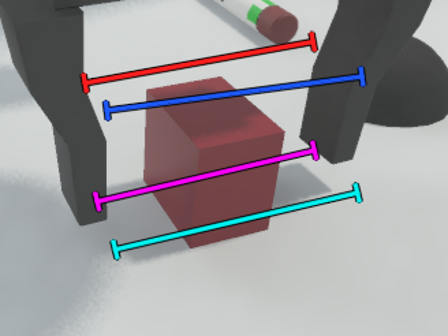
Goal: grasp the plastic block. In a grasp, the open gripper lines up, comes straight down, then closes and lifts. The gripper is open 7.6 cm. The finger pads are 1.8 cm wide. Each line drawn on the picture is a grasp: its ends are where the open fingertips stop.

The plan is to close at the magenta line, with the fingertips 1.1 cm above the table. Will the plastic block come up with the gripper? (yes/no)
yes
